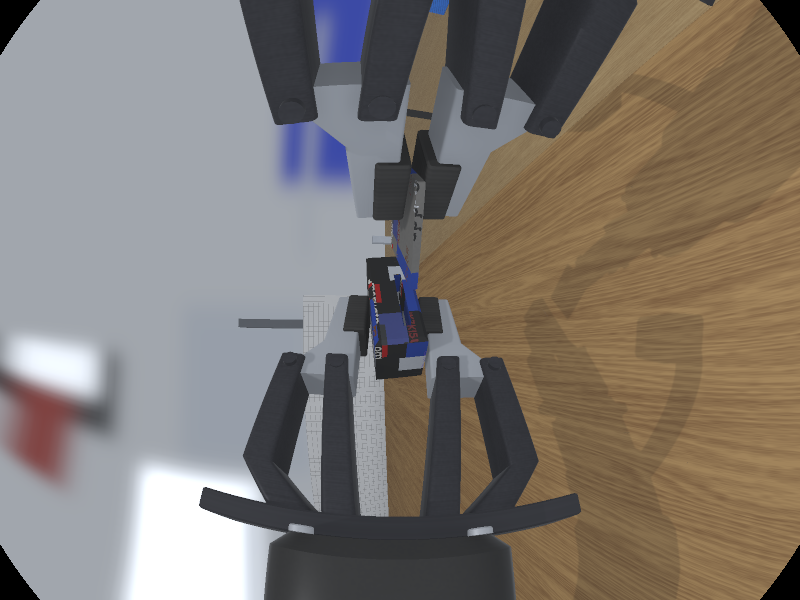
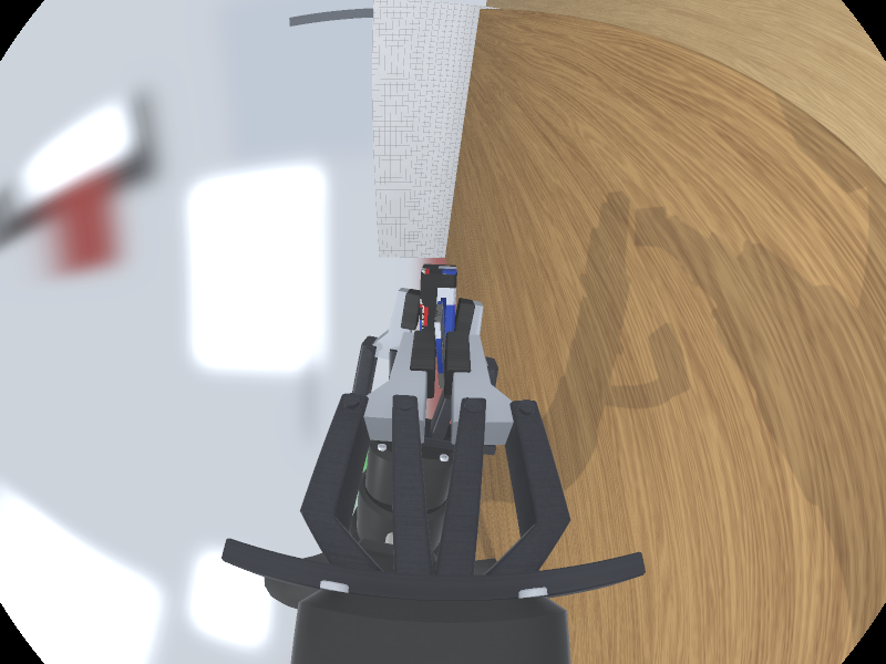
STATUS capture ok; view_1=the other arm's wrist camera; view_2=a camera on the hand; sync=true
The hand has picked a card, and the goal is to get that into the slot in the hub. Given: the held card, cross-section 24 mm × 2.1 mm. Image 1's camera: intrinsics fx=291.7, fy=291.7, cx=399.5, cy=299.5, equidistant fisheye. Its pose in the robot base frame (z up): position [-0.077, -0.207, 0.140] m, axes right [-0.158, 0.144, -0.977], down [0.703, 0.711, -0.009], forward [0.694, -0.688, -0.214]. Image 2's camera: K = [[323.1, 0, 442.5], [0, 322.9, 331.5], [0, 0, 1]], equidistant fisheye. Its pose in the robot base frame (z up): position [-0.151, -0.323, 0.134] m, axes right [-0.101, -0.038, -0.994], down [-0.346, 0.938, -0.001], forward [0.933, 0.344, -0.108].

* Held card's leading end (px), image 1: [402, 265]
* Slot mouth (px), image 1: [401, 297]
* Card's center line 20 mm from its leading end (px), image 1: [405, 207]
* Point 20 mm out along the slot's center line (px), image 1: [405, 249]
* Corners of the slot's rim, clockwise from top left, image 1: [393, 274], [400, 273], [411, 325], [403, 325]
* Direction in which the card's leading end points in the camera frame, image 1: [-0.03, 0.73, 0.68]
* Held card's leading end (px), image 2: [442, 328]
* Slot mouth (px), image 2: [442, 323]
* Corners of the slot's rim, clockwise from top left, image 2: [440, 297], [446, 297], [444, 347], [438, 347]
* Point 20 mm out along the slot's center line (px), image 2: [442, 339]
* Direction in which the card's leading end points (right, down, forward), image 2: [0.02, -0.30, 0.95]
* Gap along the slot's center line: 12.4 mm
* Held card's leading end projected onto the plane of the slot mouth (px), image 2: [442, 319]
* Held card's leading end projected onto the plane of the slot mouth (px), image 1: [400, 293]
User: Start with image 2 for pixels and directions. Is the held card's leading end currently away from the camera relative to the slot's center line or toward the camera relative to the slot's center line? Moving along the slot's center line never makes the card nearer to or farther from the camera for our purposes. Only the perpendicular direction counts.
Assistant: Toward
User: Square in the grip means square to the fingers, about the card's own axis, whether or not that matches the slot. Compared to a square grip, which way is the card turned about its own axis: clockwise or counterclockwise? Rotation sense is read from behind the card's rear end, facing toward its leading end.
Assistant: Counterclockwise
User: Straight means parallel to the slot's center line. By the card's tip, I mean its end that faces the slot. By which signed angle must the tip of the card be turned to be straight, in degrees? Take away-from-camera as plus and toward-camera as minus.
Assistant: -2.5°
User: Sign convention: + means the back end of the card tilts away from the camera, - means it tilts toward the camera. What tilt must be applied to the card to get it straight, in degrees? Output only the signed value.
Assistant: +2.5
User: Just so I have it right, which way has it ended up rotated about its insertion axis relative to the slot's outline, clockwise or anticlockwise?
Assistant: Anticlockwise
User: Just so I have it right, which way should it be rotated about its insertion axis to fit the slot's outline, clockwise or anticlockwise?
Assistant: Clockwise
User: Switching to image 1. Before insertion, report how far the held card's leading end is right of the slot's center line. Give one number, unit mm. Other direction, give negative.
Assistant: -0.5
